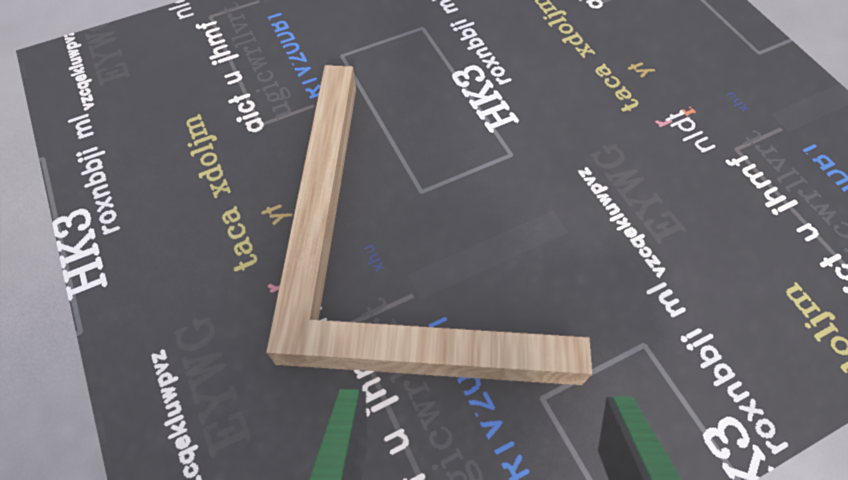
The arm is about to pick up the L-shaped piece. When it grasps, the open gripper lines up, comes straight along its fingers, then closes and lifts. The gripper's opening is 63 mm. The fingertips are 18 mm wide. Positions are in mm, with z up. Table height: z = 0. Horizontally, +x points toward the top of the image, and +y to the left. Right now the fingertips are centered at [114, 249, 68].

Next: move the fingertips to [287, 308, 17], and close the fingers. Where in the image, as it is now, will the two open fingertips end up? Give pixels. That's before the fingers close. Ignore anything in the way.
[272, 78] and [400, 80]

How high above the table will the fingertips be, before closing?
17 mm

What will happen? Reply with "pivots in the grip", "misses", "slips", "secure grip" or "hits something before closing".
secure grip
